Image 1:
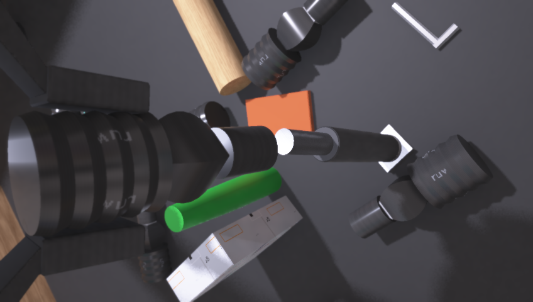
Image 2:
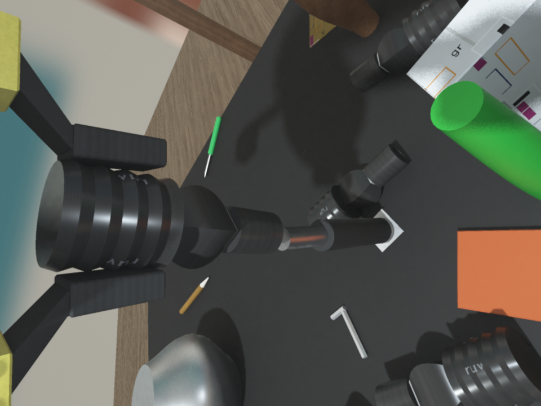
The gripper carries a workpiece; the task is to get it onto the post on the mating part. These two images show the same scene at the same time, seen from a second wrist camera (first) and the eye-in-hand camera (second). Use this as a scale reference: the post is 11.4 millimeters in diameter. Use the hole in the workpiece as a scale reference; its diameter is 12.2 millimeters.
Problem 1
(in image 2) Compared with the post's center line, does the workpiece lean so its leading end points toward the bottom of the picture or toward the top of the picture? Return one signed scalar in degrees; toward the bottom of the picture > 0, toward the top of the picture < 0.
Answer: 6.3
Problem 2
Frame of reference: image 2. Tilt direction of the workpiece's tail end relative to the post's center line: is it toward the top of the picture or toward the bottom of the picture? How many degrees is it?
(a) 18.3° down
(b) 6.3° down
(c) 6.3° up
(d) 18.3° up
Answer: c
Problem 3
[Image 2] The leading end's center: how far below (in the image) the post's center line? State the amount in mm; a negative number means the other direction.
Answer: -3.1
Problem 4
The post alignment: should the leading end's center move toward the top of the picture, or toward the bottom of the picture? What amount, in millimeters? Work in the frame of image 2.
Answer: down, 3.1 mm
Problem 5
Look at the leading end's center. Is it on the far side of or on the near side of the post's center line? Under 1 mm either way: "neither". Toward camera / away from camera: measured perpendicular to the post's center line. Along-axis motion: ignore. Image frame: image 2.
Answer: near side
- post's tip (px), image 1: [283, 141]
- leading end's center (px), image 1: [261, 148]
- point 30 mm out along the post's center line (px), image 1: [231, 137]
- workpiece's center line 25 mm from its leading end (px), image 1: [214, 153]
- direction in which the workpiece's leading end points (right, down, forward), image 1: [0.68, -0.09, 0.73]
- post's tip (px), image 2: [281, 238]
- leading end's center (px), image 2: [268, 233]
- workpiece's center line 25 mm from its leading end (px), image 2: [224, 229]
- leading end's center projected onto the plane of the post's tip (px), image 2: [285, 232]
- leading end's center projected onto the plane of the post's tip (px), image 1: [279, 149]
